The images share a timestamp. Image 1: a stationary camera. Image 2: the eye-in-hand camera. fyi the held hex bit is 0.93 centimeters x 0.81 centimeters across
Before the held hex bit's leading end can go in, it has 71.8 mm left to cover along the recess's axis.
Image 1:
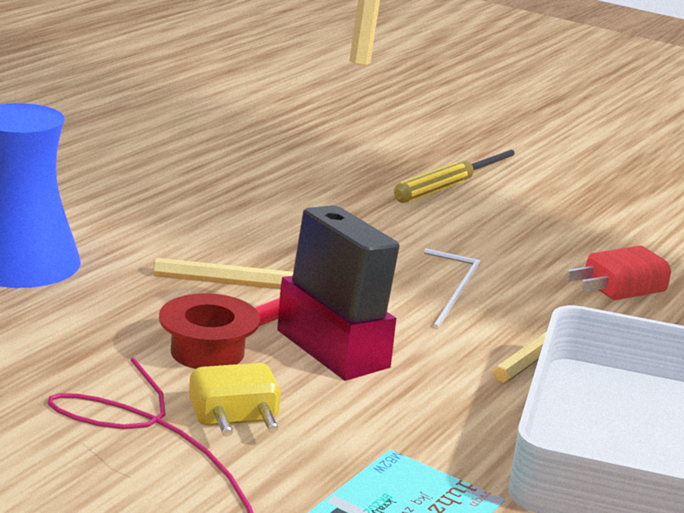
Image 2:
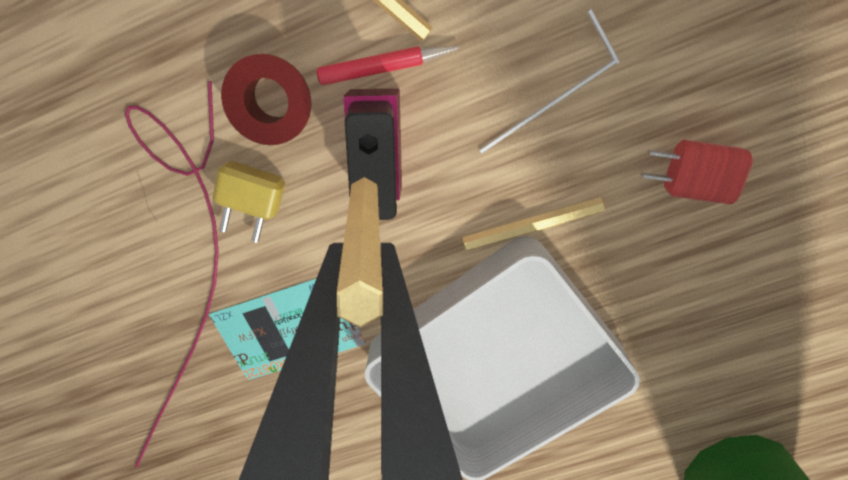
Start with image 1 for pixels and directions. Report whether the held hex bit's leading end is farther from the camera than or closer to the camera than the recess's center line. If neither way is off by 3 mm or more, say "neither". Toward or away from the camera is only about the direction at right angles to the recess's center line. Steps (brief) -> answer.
Image 1: tip at [359, 63], recess at [334, 216]
Image 2: tip at [364, 191], recess at [368, 144]
Let g be the gap along the axis, d the offset away from image 1's camera, and s the offset to the right in image 1
s ≈ -0.7 mm
In image 1 it looks 67.9 mm out along the axis: 0.94 g + 0.33 d = 67.9
In image 2 it looks 14.8 mm out along the axis: 0.22 g - 0.82 d + 0.53 s = 14.8
Solving: g = 72.0 mm, d = 0.8 mm
=> neither
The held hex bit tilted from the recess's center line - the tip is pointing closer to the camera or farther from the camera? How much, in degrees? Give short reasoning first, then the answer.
If it were straight, the held hex bit would be seen about 77° from end-on
It's seen about 80° from end-on
Its tail end leans 80 - 77 = 3° farther from the camera, so its tip points closer to the camera
=> 3 deg closer
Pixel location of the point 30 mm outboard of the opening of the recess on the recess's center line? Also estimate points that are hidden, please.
[345, 154]
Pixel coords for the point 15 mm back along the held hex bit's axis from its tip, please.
[364, 29]
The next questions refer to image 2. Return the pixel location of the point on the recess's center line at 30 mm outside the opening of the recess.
[367, 161]
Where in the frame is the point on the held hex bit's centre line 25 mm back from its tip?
[363, 213]
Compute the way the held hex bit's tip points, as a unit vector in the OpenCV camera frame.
[-0.09, -0.33, 0.94]
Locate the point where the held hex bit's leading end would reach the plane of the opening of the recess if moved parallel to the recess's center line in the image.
[368, 141]
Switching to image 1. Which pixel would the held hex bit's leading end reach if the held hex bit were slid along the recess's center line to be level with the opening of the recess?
[333, 215]
